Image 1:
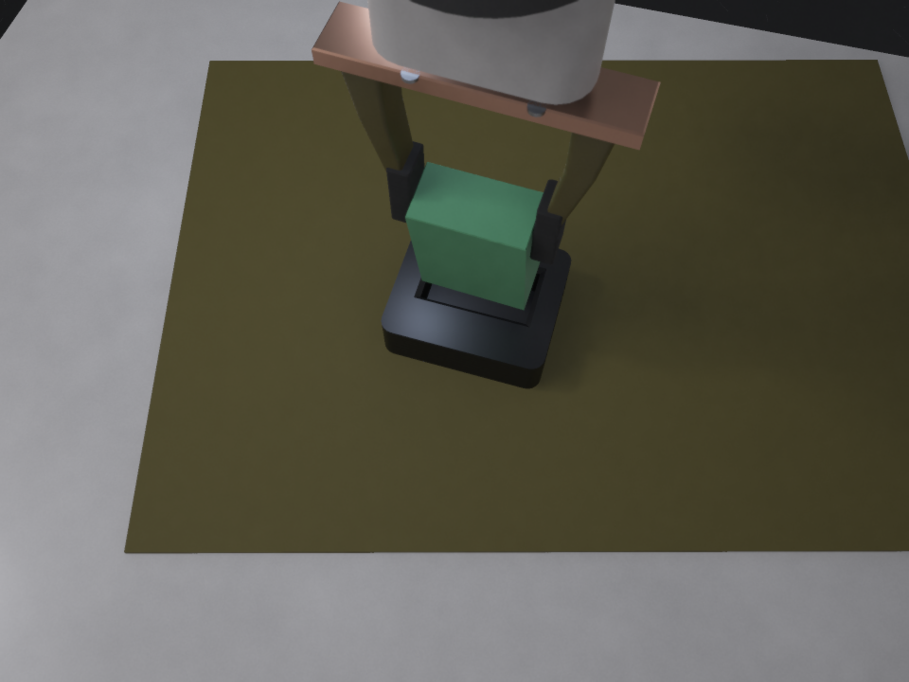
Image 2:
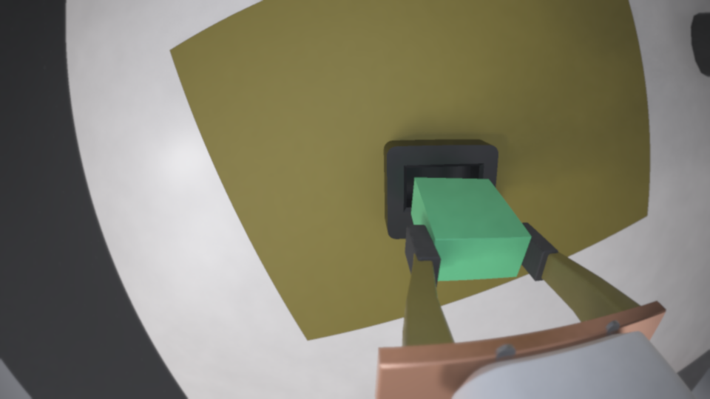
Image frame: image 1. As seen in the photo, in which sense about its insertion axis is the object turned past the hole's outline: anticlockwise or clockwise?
clockwise

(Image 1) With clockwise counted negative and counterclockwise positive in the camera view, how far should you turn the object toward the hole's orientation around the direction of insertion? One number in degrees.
+2.7°

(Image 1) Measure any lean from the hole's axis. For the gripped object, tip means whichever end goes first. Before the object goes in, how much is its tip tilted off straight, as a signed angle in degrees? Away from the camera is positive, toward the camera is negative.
+8.0°

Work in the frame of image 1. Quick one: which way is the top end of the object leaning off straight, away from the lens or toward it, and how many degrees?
Toward the lens, 8.0°

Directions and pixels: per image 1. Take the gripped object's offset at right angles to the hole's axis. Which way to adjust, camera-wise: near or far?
Far.

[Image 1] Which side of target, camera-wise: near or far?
Near.

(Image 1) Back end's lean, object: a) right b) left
b

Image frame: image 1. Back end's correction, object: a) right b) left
a
